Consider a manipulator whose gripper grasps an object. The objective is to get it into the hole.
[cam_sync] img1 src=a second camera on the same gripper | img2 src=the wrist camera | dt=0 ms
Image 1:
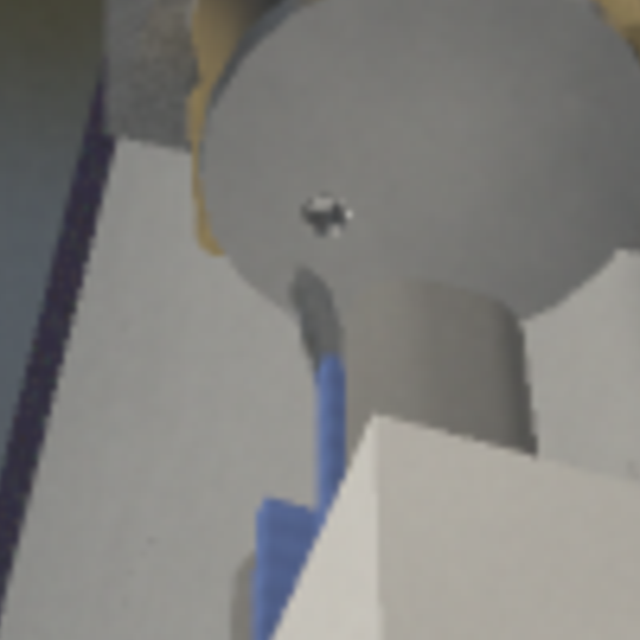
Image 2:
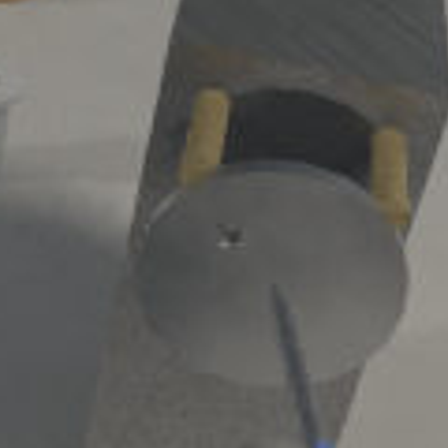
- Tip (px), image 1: [300, 266]
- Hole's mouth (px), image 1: [324, 216]
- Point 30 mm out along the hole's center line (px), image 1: [361, 493]
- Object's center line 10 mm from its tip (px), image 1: [321, 332]
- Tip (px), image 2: [273, 284]
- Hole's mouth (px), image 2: [230, 235]
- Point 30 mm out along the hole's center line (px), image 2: [206, 397]
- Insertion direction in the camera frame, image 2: [0.02, -0.50, 0.87]
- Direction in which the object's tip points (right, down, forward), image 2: [-0.20, -0.53, 0.82]
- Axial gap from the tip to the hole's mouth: 14.3 mm
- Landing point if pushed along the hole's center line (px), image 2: [280, 214]
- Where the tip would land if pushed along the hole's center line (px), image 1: [286, 147]

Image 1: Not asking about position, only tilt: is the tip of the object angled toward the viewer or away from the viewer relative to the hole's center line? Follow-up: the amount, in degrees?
12° away

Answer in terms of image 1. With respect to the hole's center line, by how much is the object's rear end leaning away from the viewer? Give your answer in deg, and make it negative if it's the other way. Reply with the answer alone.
-12

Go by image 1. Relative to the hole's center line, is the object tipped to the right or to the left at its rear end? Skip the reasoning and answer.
Right

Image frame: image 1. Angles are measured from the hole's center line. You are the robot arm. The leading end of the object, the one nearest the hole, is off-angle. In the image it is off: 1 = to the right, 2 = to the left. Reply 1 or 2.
2

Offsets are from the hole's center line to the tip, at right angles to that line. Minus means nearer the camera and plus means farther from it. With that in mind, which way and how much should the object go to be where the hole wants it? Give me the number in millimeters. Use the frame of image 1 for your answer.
+7.2 mm

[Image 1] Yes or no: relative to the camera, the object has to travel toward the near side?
No

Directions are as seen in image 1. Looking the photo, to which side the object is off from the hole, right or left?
Left

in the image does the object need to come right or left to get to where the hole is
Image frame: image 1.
right

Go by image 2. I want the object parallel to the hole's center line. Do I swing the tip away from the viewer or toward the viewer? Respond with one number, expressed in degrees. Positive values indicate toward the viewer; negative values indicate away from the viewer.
-1

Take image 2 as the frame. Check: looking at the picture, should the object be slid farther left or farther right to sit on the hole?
Farther left

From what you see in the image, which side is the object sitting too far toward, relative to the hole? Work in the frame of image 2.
The right
